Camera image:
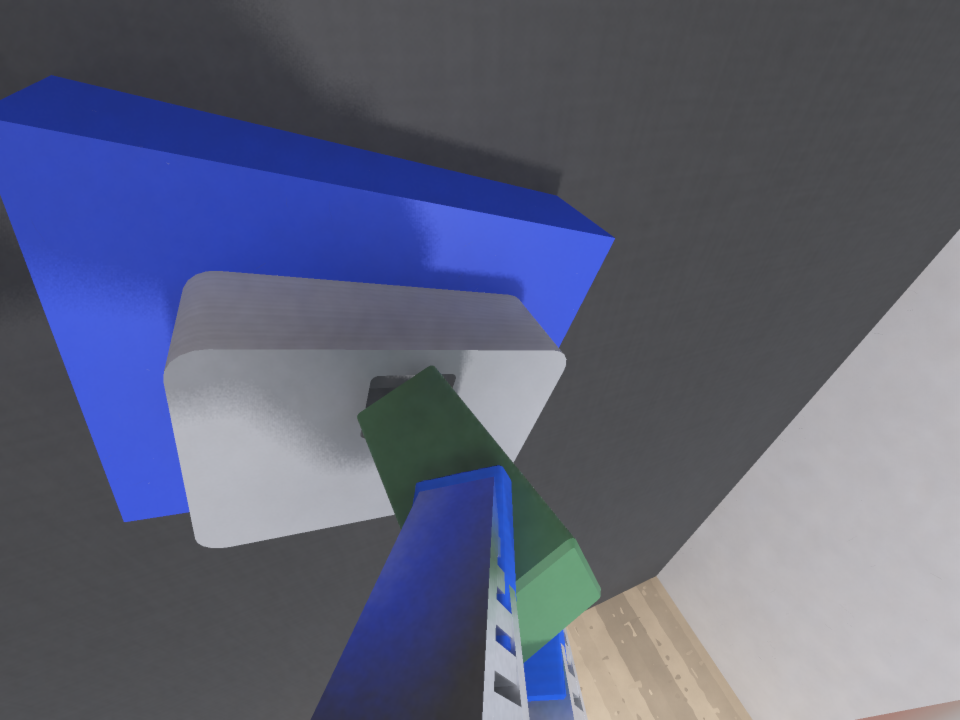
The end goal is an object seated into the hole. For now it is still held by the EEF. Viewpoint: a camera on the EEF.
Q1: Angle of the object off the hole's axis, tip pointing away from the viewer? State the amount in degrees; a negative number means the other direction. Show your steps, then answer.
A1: If it were straight, the object would be seen about 51° from end-on
It's seen about 39° from end-on
Its rear end leans 51 - 39 = 12° toward the viewer, so its tip points away from the viewer
Final answer: 12
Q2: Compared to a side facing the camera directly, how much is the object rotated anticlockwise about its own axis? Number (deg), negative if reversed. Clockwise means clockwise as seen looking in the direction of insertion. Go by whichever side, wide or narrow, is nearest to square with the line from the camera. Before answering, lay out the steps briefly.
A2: Across its tip, its midline runs from [381, 439] to [447, 393]
Square to the camera, that would run from [379, 437] to [448, 395]
So it's rolled about 4° anticlockwise
Final answer: 4
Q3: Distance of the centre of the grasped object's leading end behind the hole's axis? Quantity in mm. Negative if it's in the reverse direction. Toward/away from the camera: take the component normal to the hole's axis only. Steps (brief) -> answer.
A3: Tip at [414, 416], hole at [408, 406]
Gap along the axis ≈ 6.7 mm
Pushed straight in, it lands at [408, 399]
Its miss has a component of 6.4 px toward the viewer
Scale that way ≈ 2.22 px/mm
Offset = 6.4 / 2.22 = 2.9 mm
Final answer: -2.9
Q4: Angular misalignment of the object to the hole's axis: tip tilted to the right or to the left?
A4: Left
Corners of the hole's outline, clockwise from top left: [371, 376], [457, 373], [437, 431], [359, 438]
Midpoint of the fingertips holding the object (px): [492, 519]
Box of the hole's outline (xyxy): [359, 373, 457, 438]
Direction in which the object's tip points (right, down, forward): [-0.46, -0.44, 0.77]
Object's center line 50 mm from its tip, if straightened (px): [480, 596]
